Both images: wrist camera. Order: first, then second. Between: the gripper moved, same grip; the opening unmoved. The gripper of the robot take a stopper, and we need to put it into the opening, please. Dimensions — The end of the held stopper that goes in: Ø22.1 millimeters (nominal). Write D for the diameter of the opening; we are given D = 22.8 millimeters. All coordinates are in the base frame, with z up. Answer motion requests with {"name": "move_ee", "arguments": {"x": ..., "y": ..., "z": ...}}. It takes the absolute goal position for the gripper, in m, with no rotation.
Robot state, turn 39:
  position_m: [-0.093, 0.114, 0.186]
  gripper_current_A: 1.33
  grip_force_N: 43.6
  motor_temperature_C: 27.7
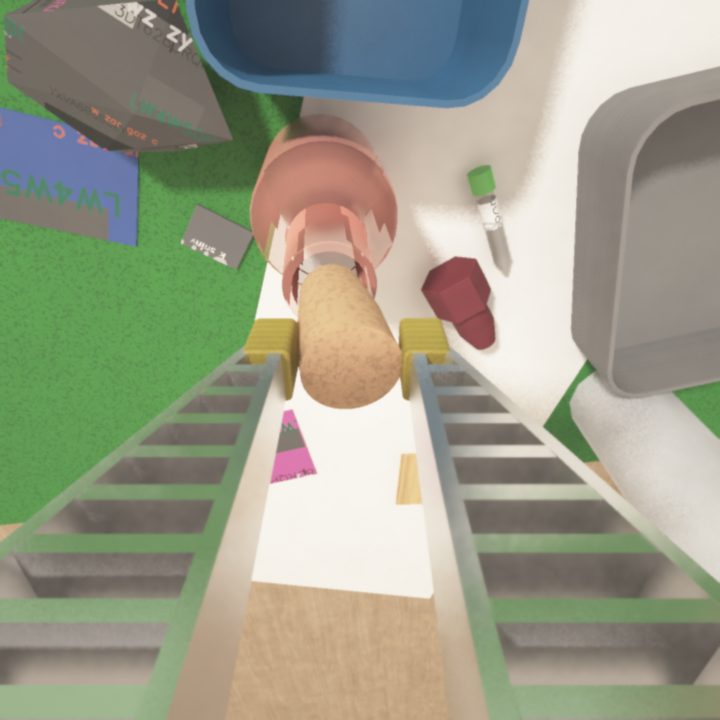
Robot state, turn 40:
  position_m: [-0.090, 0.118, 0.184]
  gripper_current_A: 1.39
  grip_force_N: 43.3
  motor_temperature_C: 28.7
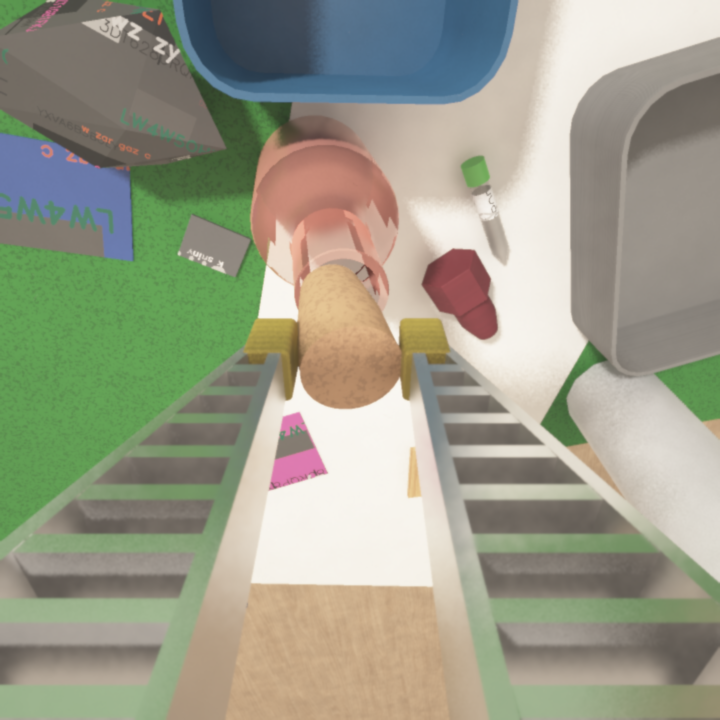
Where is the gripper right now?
[-0.090, 0.118, 0.184]
